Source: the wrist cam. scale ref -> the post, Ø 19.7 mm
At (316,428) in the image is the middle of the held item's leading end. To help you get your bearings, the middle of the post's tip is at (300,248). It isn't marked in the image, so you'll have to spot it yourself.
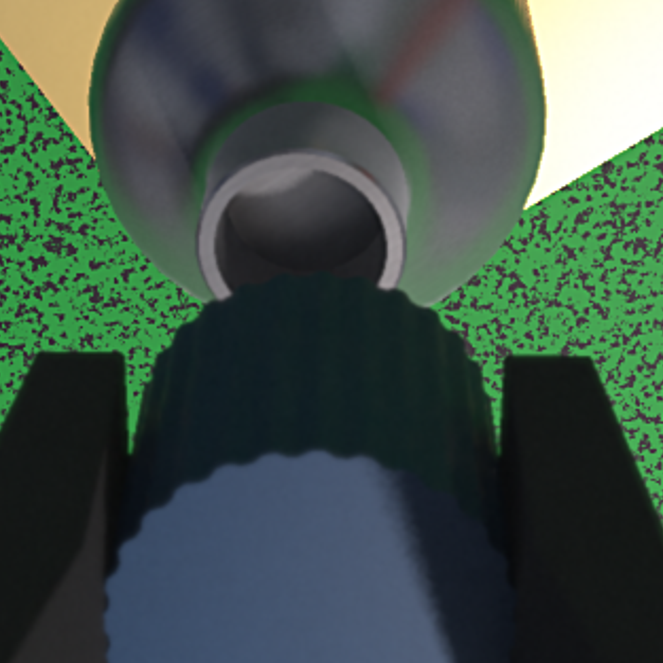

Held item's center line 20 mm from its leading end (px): (311,596)
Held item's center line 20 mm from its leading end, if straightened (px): (301,585)
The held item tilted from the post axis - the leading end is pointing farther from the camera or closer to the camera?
Closer
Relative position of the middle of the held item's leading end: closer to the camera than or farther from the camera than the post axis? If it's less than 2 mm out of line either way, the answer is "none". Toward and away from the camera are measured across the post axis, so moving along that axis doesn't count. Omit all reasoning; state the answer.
Closer
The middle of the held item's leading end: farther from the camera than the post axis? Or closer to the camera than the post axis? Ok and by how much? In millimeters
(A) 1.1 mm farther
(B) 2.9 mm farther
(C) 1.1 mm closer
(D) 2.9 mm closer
D
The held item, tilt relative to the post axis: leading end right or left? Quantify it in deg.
Left, 2°
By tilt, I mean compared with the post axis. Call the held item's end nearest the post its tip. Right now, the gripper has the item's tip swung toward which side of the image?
Left
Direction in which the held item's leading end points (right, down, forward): [-0.01, -0.43, 0.90]
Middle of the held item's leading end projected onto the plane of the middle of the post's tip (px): (335,223)
